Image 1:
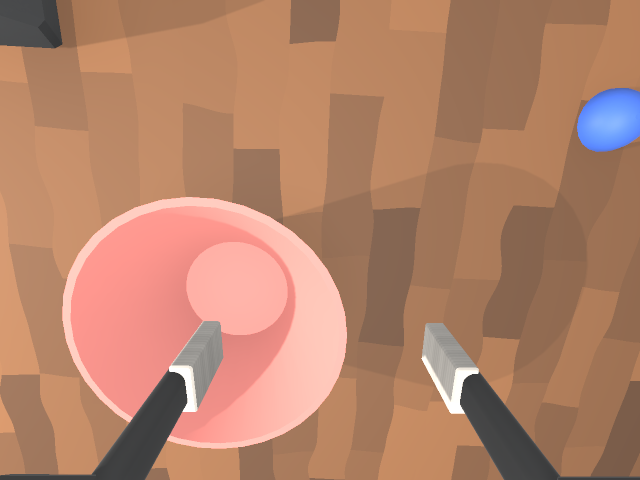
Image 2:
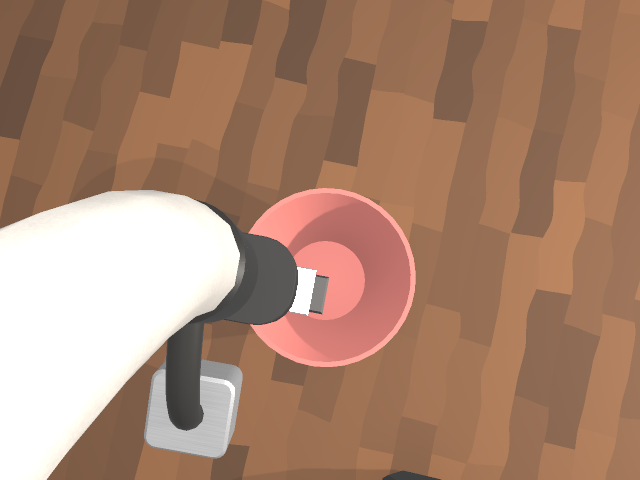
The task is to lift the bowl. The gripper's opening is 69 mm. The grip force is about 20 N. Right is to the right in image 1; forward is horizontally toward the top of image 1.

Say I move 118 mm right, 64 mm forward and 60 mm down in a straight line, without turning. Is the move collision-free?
Yes.
